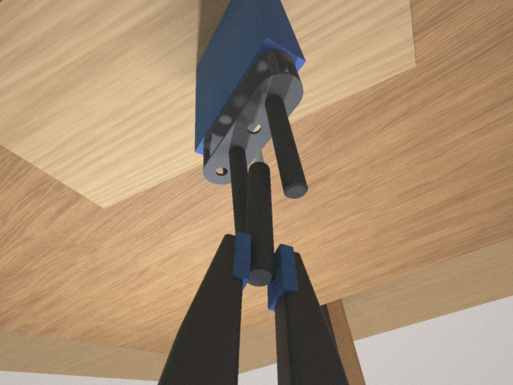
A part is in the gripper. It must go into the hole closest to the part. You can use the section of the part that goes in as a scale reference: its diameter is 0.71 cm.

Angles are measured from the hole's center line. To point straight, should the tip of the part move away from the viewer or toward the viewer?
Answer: toward
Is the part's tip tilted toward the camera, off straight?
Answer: No.
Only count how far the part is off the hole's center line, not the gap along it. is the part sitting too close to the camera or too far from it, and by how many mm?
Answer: too close to the camera, 2.9 mm
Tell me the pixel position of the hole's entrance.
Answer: [254, 128]
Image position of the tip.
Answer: [259, 146]
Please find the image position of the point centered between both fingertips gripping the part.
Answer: [259, 250]
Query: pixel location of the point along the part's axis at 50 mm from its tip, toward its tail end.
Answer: [259, 198]
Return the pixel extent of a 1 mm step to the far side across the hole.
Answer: 1.2
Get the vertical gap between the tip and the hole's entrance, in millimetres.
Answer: 19.9 mm
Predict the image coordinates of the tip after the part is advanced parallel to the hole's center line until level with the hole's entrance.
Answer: [255, 124]
